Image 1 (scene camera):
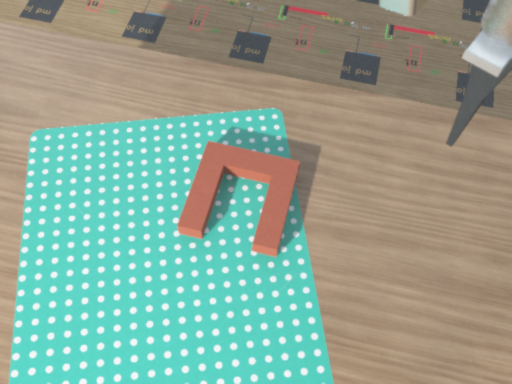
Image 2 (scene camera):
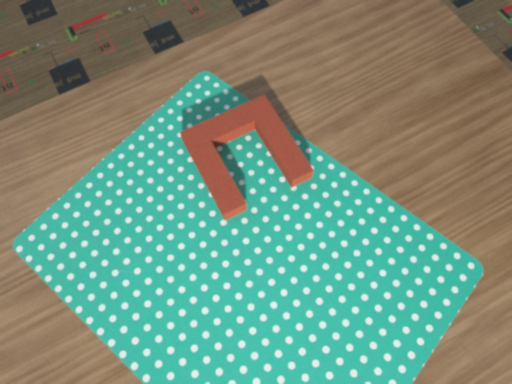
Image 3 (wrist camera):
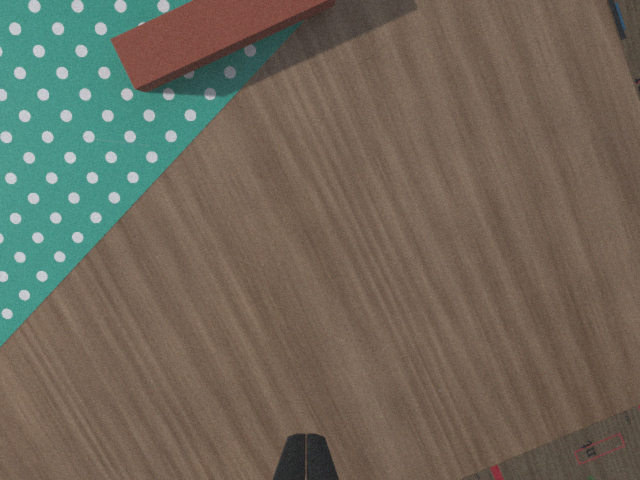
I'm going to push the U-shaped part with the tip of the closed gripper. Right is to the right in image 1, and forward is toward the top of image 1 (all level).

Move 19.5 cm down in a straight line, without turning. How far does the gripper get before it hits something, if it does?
About 17.0 cm
